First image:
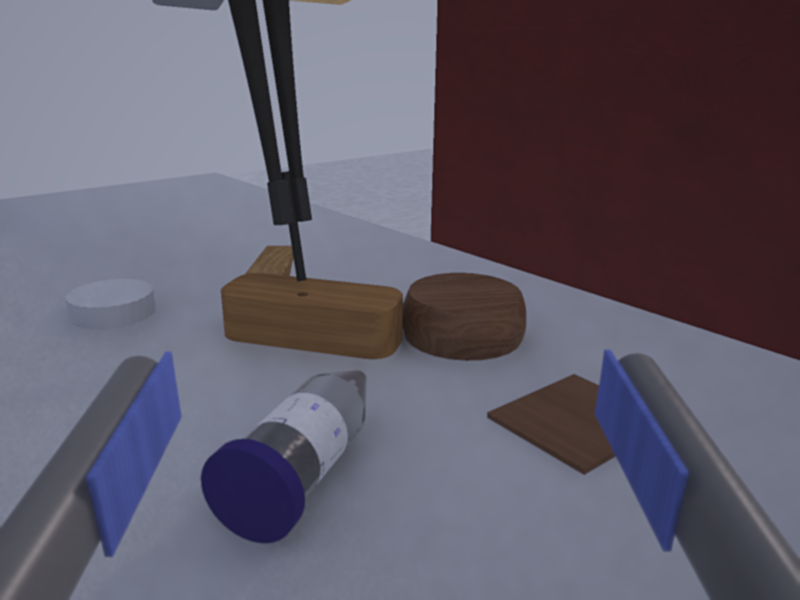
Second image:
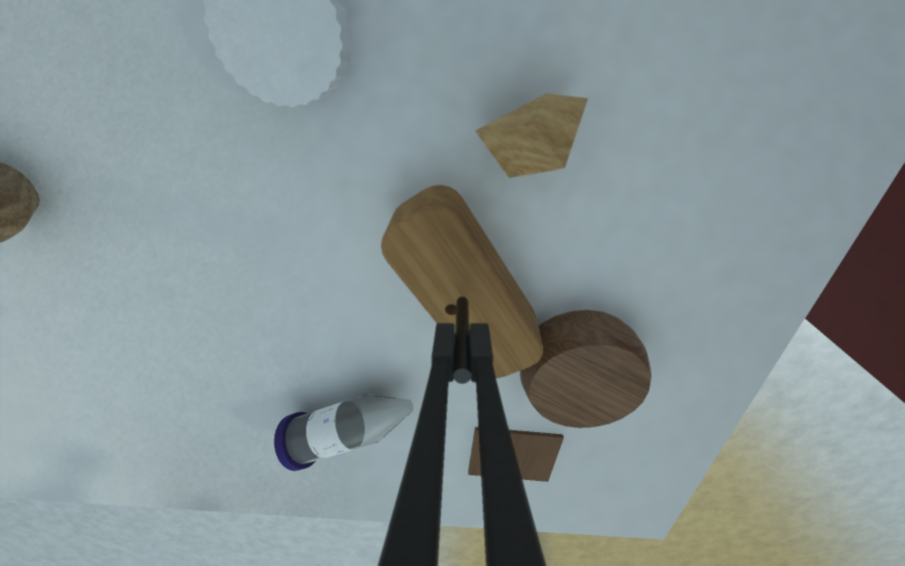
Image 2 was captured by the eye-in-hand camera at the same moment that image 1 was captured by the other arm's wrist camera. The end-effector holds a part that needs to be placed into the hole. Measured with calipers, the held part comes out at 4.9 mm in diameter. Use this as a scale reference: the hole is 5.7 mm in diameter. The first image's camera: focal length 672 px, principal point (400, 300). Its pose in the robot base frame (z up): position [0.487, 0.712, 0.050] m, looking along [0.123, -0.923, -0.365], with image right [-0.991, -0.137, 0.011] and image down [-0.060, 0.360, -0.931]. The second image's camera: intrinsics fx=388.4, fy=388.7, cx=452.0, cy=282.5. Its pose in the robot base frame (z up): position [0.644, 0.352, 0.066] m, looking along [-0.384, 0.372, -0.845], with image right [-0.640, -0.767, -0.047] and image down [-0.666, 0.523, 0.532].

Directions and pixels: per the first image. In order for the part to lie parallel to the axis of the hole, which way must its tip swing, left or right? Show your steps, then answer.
Tip at (301, 280)
50 mm back along its center line: (286, 177)
If it were straight, that would be at (297, 179)
The difference has a component of 11.2 px left
At about 2.15 px/mm, that's 11.2 / 2.15 = 5.2 mm
Its tail end leans asin(5.2 / 50) = 6° that way, so its tip points right
Answer: Left
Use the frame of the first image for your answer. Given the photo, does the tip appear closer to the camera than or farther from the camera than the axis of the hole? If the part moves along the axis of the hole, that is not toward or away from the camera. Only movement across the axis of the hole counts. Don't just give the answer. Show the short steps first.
The first image: tip at (301, 280), hole at (302, 294)
The second image: tip at (462, 302), hole at (451, 309)
Let g be the gap along the axis, d the offset away from the first image's camera, and s the offset to the right in the first image
s ≈ -0.1 mm
In the first image it looks 7.0 mm out along the axis: 0.93 g + 0.36 d = 7.0
In the second image it looks -3.4 mm out along the axis: 0.59 g - 0.7 d + 0.4 s = -3.4
Solving: g = 4.3 mm, d = 8.4 mm
Answer: Farther
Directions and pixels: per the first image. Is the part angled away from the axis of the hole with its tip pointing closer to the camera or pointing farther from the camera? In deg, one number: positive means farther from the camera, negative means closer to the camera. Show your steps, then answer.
If it were straight, the part would be seen about 70° from end-on
It's seen about 82° from end-on
Its tail end leans 82 - 70 = 12° farther from the camera, so its tip points closer to the camera
Answer: -12
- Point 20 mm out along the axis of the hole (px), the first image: (300, 254)
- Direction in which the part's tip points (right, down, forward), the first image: [0.12, 0.97, 0.19]
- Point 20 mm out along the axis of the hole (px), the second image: (449, 341)
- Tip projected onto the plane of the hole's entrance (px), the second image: (462, 296)
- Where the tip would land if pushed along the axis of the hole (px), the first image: (302, 288)
